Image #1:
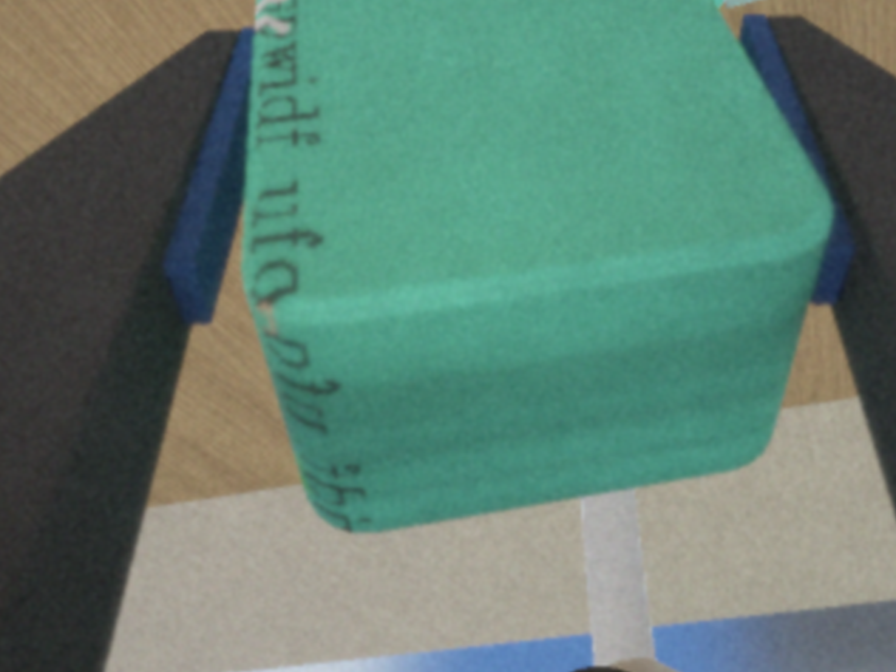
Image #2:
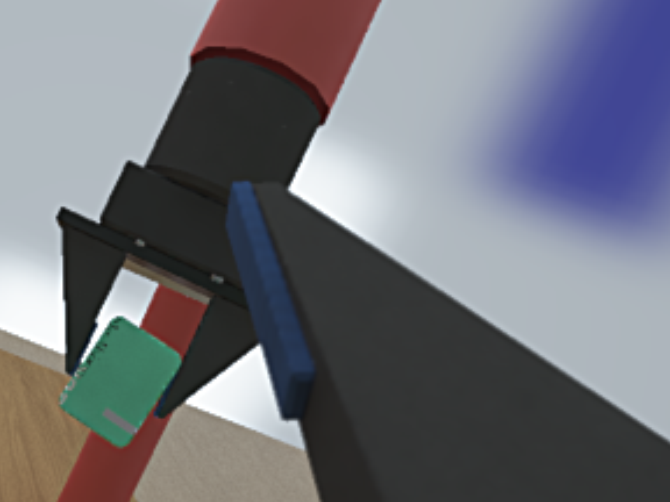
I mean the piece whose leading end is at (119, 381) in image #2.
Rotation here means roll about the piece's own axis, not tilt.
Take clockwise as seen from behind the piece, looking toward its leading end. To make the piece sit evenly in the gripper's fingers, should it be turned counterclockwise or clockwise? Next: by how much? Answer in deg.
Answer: Clockwise, 8°
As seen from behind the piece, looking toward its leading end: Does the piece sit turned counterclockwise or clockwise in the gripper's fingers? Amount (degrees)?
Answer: Counterclockwise, 8°
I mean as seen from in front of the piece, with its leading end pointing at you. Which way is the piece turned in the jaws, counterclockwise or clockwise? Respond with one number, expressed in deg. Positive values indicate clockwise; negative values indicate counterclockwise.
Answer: 8
